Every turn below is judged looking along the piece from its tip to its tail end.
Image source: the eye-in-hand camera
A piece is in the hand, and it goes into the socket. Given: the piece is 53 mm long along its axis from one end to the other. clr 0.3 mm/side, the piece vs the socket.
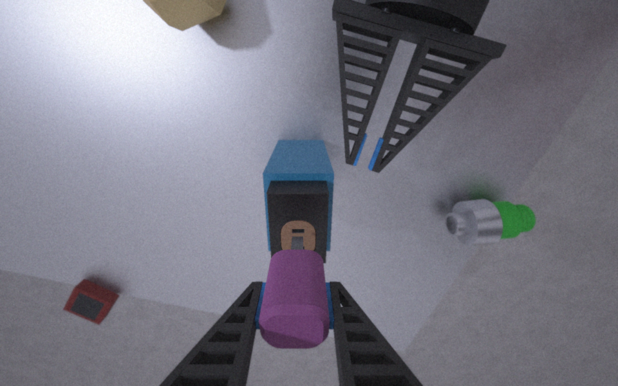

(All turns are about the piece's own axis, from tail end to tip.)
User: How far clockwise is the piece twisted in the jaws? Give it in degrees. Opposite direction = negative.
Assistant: 0
